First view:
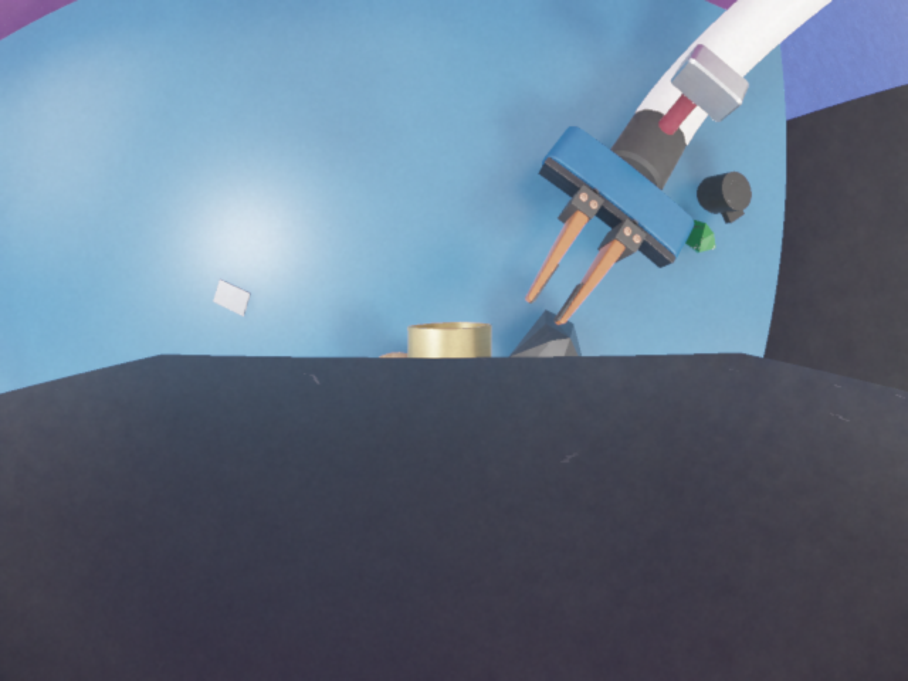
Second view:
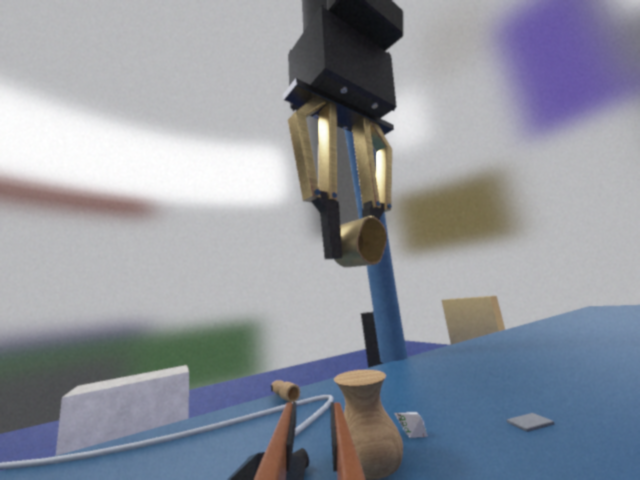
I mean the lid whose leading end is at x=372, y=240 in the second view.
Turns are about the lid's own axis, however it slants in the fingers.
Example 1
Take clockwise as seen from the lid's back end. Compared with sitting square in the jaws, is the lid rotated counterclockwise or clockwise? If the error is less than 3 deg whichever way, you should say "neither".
counterclockwise

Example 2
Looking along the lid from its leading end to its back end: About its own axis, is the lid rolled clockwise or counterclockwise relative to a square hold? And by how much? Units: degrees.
30.5 deg clockwise

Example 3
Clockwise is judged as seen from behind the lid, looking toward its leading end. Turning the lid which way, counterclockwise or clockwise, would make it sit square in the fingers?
clockwise
